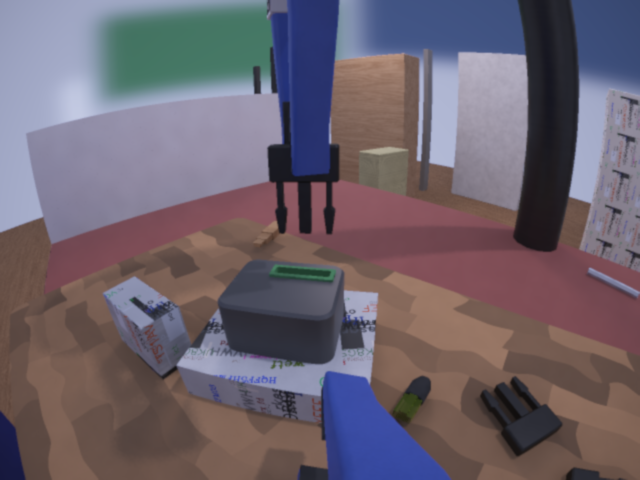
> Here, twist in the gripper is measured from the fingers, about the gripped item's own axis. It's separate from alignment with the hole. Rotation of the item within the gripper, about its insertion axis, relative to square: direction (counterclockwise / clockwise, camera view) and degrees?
clockwise, 20°
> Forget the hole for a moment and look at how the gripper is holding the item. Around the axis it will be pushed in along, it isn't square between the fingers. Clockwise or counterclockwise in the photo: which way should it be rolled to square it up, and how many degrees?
counterclockwise, 20 degrees
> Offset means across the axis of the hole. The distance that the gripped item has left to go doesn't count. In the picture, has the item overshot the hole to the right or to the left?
It has overshot to the right.
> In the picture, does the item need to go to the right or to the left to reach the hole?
It needs to go to the left.
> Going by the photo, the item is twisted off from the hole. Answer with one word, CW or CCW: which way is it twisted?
CCW
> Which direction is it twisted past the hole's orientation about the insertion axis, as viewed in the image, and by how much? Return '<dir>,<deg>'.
counterclockwise,7
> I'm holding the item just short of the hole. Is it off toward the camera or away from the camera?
It's off toward the camera.
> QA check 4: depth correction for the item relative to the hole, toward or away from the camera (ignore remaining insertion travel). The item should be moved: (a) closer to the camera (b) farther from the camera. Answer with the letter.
b
